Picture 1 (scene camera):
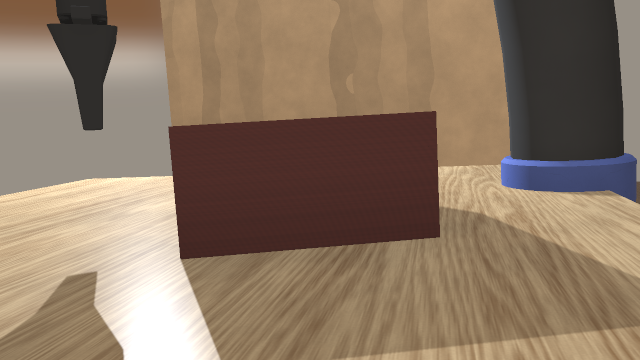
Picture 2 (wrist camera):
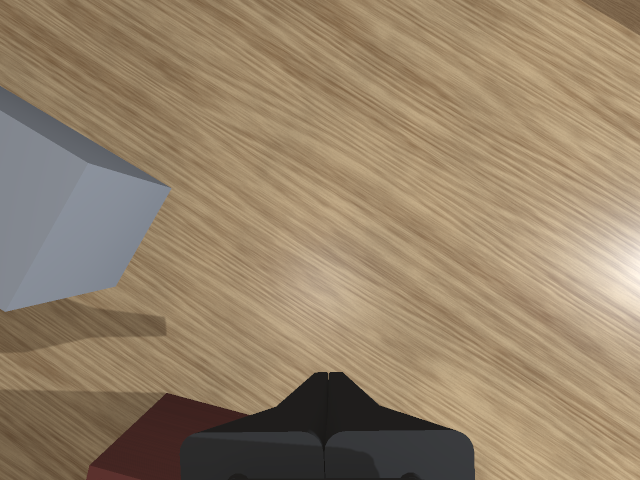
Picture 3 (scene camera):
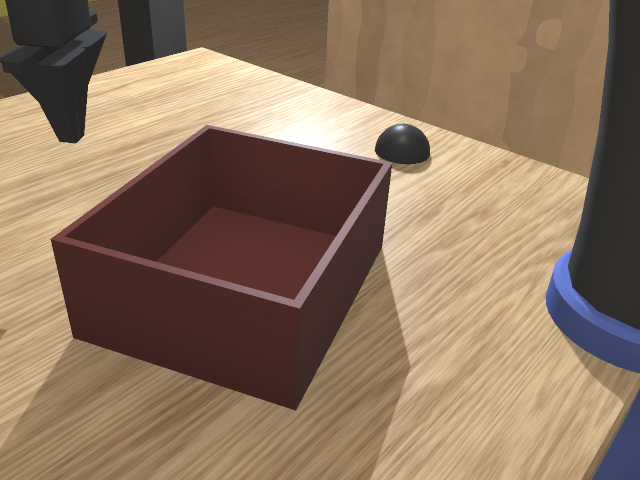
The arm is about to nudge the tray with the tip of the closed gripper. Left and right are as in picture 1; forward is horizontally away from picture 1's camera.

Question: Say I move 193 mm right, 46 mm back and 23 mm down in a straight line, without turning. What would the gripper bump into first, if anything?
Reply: The tray
